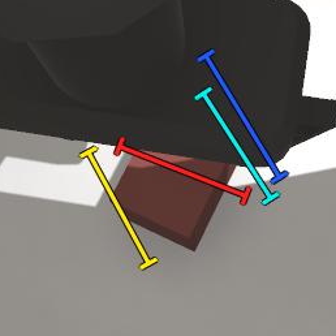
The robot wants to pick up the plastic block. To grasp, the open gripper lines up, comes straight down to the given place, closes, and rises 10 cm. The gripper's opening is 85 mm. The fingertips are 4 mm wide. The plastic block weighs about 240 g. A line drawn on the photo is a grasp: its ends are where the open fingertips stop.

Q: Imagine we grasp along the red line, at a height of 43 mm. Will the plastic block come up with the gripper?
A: Yes.
